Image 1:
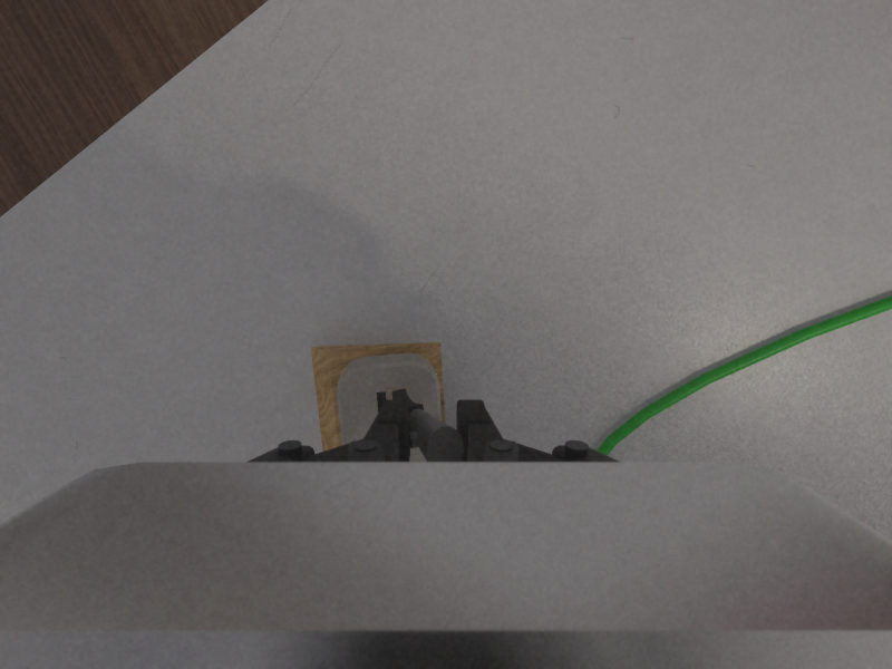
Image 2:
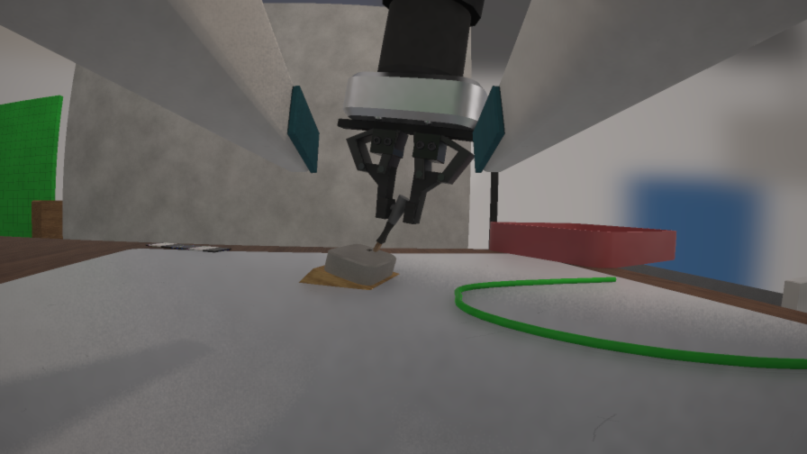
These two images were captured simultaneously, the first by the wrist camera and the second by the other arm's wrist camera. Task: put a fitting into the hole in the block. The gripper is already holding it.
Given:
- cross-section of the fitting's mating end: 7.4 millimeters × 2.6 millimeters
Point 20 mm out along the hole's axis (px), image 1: (382, 427)
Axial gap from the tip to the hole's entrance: 0.5 mm
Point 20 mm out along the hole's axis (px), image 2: (376, 222)
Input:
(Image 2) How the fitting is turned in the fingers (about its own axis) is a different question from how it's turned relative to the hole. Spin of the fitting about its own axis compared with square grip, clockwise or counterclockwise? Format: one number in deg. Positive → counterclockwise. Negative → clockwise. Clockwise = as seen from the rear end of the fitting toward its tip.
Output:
+6.6
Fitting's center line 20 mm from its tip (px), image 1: (413, 418)
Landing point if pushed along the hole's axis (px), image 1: (393, 397)
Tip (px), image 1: (393, 397)
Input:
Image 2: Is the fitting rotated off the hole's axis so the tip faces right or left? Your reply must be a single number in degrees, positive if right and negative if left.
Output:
-13.8
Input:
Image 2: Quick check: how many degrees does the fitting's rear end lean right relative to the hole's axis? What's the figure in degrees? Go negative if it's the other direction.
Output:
+13.8
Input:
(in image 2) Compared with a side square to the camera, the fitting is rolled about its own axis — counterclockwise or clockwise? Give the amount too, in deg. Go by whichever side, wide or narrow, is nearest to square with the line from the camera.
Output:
Unclear from this view: somewhere between 32.0° clockwise and 13.0° counterclockwise. I'd look again from closer, or from another side.
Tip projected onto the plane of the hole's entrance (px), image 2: (375, 251)
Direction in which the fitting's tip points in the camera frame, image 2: [-0.49, 0.85, 0.19]
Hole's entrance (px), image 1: (382, 403)
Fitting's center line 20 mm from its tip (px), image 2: (389, 226)
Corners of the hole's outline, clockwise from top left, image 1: (376, 392), (385, 391), (387, 414), (378, 414)
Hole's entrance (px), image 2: (369, 250)
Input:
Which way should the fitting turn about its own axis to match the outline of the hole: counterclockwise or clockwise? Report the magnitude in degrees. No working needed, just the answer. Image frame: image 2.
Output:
Clockwise, 2.9°
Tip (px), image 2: (375, 250)
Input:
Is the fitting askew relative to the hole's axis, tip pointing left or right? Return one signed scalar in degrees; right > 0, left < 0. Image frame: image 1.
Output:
-14.7
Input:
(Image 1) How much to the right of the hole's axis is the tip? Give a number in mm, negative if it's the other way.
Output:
+3.8
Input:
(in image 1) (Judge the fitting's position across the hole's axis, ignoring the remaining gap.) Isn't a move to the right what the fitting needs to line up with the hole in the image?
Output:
No
